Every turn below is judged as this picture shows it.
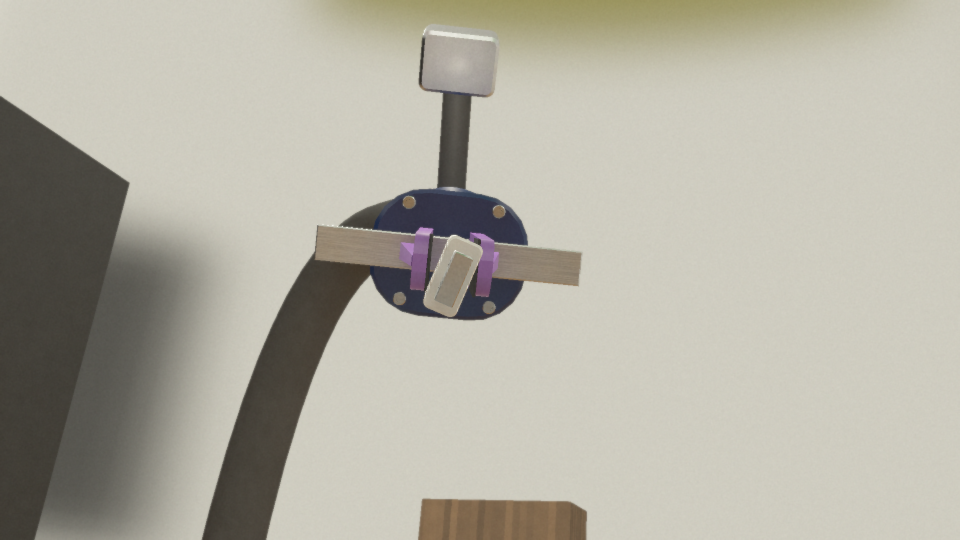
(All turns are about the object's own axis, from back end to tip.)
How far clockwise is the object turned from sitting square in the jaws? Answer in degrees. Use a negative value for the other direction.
18
